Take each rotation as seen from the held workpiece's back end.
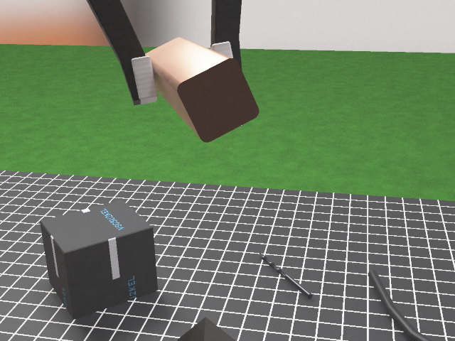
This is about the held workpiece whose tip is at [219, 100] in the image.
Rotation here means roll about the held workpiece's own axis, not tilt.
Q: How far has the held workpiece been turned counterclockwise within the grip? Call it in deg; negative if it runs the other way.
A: -16.1
